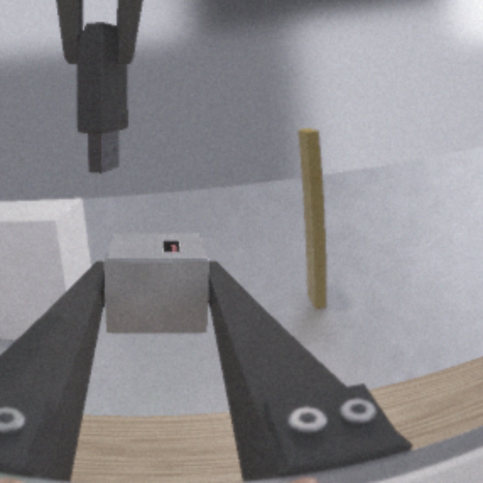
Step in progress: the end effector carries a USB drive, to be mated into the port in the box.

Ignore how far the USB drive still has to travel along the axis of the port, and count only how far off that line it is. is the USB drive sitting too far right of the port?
no
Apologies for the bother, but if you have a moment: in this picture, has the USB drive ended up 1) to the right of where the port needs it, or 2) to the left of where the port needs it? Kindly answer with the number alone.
2
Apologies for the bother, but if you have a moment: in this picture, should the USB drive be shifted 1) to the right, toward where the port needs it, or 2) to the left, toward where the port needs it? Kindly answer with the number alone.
1
